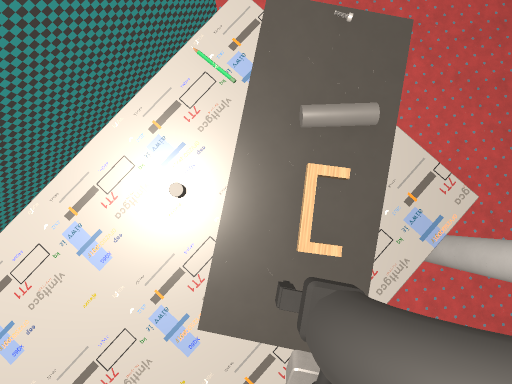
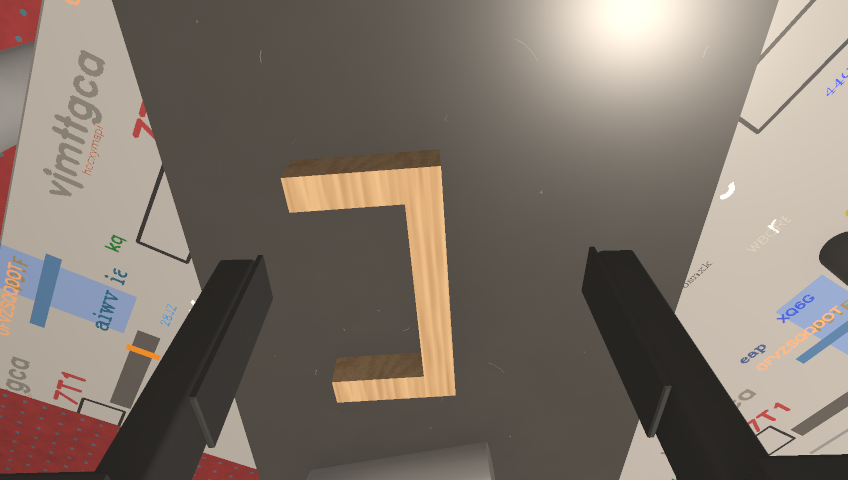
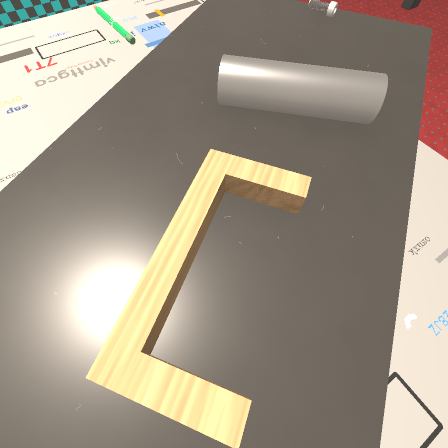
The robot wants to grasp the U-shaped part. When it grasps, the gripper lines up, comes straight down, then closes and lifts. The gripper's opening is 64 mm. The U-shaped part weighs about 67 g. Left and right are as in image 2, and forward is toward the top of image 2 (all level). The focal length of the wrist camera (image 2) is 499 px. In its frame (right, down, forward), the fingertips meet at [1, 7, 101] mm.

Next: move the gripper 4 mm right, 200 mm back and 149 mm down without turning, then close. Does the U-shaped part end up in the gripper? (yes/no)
no
